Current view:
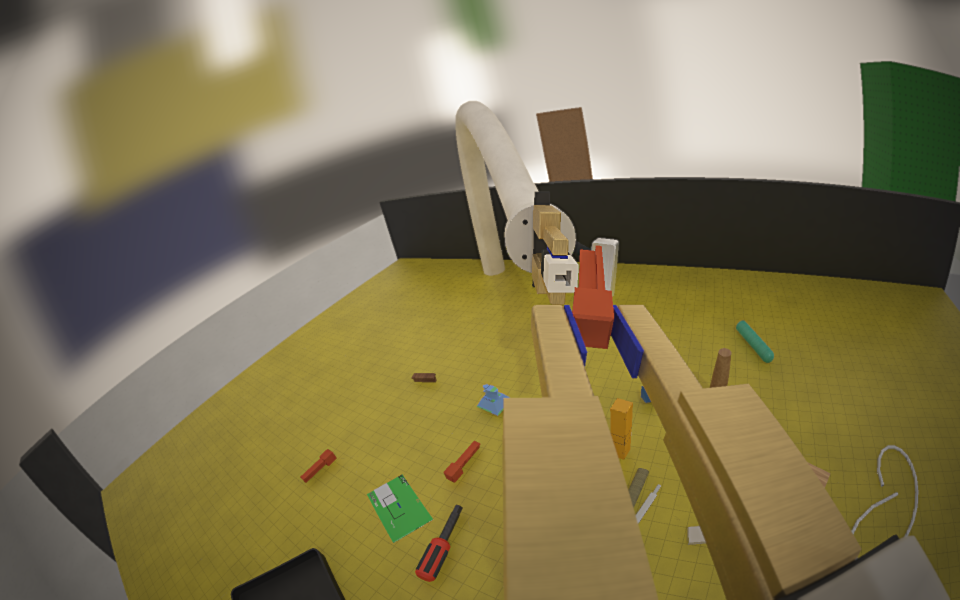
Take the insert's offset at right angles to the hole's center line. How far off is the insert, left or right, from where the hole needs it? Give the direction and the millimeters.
1.6 mm right

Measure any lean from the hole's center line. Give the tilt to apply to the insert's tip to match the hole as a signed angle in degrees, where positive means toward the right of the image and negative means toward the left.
-11.3°

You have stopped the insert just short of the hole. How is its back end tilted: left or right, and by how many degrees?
Left, 11.3°

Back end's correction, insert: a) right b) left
a

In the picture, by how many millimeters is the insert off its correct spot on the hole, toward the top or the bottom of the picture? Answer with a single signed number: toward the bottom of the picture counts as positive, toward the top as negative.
-29.8 mm

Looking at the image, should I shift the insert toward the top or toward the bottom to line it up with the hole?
Shift it toward the bottom of the image.

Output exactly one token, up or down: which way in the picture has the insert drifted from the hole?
up

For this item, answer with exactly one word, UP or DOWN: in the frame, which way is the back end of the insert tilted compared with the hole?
DOWN

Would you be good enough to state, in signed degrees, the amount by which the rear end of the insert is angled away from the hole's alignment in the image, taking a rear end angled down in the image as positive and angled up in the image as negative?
+13.7°

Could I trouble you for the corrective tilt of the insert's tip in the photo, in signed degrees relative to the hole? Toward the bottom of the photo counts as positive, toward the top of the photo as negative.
+13.7°
